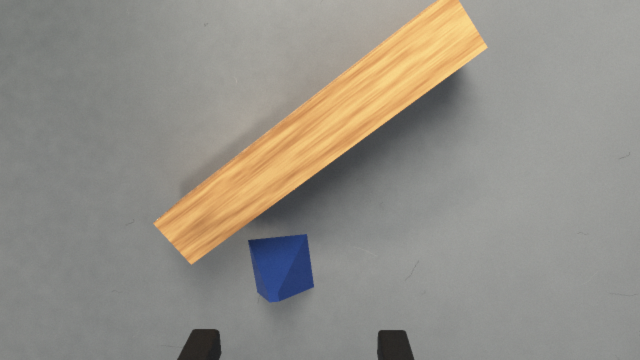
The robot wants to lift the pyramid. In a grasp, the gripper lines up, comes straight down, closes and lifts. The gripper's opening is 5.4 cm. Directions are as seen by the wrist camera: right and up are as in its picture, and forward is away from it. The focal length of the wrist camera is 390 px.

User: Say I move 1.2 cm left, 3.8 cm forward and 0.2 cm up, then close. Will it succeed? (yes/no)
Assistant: no
